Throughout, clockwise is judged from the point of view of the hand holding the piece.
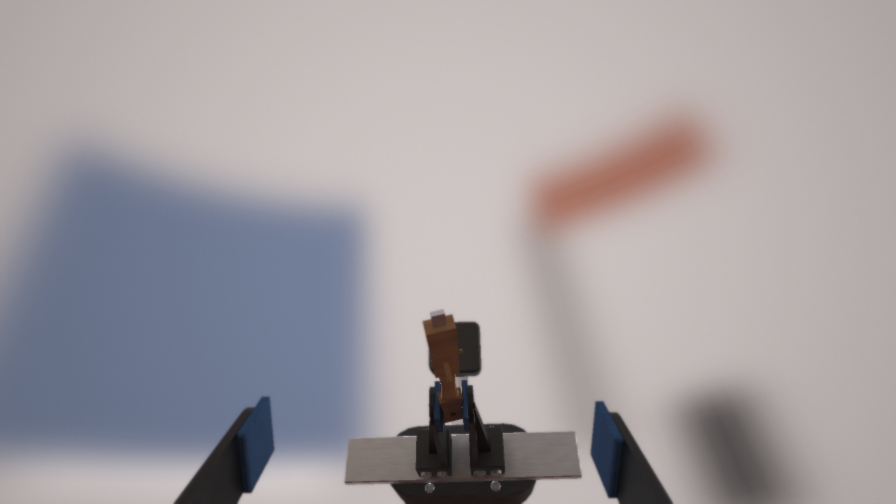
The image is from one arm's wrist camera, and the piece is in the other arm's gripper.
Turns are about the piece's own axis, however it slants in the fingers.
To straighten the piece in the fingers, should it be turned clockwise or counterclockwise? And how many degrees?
counterclockwise, 13 degrees

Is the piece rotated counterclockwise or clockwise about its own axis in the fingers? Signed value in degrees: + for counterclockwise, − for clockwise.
-13

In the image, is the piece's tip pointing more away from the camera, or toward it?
toward
